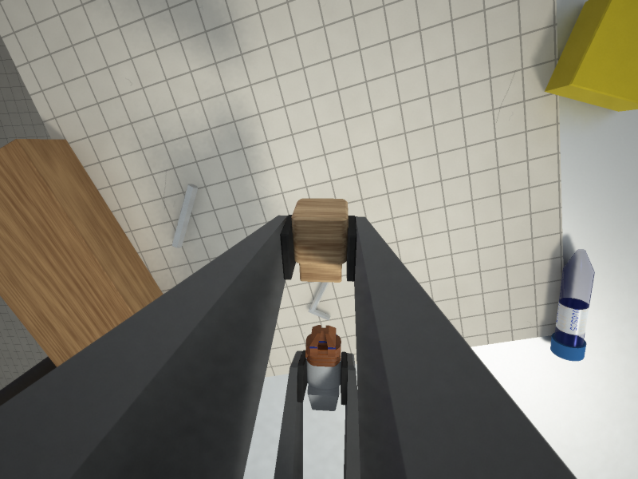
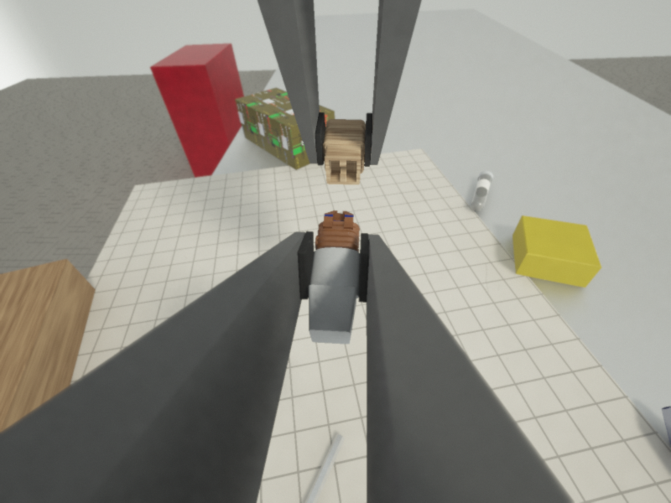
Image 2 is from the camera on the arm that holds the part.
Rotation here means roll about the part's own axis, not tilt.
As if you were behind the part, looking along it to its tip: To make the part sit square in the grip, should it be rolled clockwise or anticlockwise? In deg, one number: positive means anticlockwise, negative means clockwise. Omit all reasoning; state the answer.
0.0
